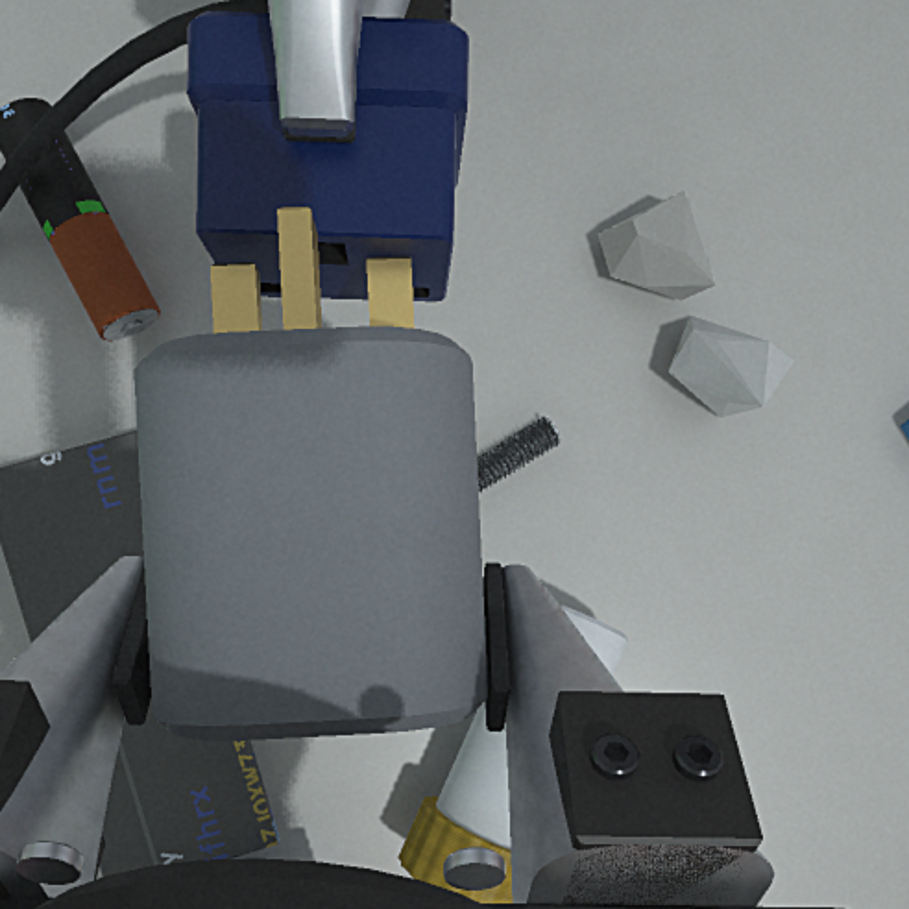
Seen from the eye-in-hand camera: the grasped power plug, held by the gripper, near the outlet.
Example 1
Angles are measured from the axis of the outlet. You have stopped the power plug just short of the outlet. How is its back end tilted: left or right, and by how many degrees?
Right, 4°

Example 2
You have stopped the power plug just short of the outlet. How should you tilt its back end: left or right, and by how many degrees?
Left, 4°

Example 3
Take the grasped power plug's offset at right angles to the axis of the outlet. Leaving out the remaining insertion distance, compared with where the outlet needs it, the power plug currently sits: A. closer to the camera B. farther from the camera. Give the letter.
A

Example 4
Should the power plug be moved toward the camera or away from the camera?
away from the camera

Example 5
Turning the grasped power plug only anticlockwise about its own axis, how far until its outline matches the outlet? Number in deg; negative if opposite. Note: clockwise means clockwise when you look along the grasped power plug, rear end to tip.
0

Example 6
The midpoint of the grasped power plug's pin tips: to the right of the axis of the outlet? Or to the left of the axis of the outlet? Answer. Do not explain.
left

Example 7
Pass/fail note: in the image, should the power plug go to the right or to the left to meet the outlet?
To the right
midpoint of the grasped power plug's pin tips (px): (304, 239)
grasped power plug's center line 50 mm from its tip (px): (323, 615)
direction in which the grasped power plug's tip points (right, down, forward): [-0.05, -1.00, -0.02]
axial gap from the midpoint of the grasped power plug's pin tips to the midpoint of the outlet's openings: 1 mm
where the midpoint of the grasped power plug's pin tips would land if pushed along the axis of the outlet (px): (304, 231)
